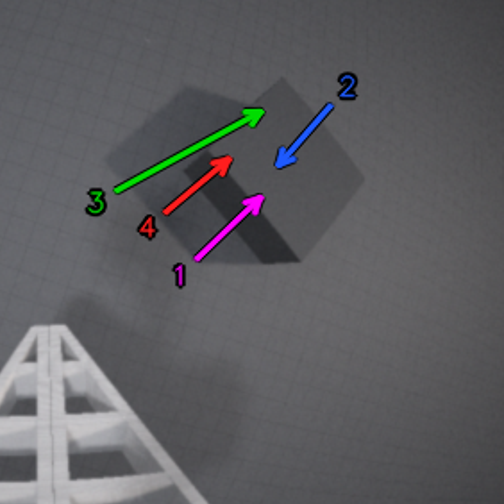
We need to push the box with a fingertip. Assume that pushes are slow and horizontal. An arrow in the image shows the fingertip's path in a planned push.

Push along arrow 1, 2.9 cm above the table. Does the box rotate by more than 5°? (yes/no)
no
